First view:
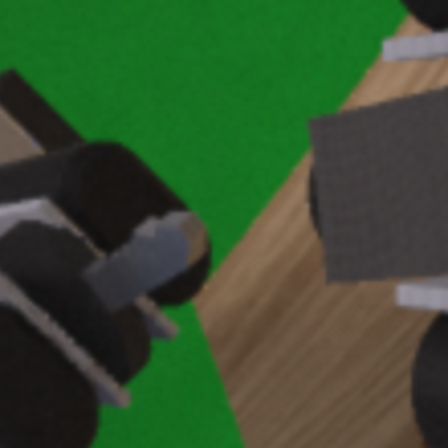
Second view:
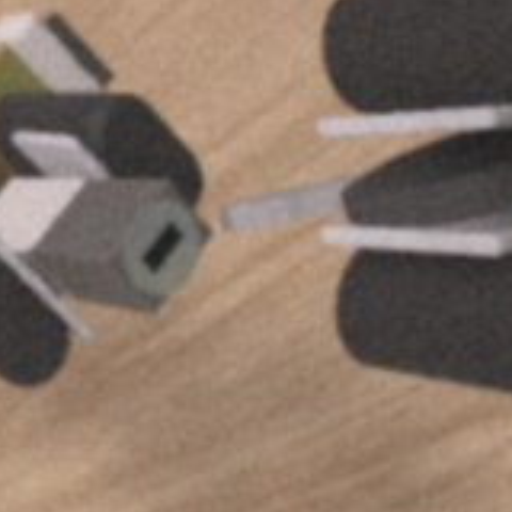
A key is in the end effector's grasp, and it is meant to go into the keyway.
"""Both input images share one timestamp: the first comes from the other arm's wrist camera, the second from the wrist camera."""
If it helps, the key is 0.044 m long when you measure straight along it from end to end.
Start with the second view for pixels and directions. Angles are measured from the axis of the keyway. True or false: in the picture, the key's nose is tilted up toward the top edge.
False
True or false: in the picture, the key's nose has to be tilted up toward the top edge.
True
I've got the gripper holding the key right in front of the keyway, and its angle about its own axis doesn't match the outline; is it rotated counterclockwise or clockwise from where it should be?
It's rotated 29° clockwise from where it should be.
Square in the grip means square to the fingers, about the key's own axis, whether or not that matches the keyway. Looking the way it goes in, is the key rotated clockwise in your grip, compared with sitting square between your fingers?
No
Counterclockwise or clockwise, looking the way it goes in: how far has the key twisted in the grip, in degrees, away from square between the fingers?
counterclockwise, 14 degrees
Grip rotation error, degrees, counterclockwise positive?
+14°
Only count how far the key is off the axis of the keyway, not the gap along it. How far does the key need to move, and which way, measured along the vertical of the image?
4.2 mm toward the bottom
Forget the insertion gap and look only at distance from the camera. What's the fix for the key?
Move it away from the camera.
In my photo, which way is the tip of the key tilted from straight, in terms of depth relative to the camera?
Toward the camera
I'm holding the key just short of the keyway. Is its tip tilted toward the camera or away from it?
Toward the camera.
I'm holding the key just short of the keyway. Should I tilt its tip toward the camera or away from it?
Away from the camera.
